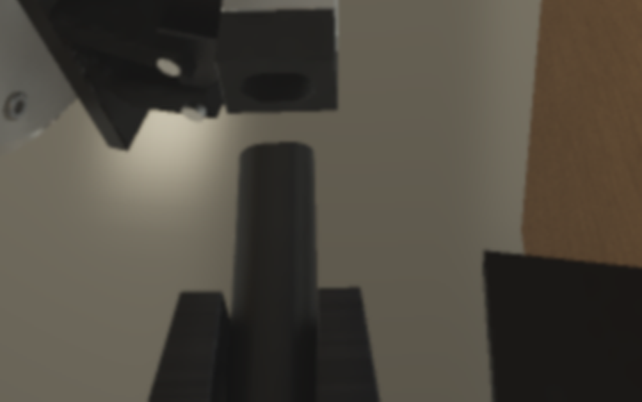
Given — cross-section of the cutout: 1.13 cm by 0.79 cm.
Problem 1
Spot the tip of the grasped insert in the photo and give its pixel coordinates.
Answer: (276, 156)
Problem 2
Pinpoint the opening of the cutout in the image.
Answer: (278, 88)
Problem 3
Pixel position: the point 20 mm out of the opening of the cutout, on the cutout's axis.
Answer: (267, 231)
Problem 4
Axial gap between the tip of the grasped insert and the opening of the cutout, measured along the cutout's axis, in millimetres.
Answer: 9.3 mm
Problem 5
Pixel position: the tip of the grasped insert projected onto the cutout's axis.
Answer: (273, 149)
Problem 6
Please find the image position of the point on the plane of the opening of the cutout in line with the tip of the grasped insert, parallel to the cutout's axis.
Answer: (281, 94)
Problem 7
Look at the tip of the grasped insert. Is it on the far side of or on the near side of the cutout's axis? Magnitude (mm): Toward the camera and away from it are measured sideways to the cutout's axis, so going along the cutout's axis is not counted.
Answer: 1.9 mm to the far side
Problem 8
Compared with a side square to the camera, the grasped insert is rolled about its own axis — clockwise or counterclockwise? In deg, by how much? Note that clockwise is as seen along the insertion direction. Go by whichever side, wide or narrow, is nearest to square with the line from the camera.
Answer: 2 degrees counterclockwise
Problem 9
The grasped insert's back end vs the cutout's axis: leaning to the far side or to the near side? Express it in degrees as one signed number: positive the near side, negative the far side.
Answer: 0
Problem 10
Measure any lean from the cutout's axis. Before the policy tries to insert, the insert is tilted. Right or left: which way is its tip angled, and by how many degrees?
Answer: Left, 3 degrees
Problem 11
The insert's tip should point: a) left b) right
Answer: b
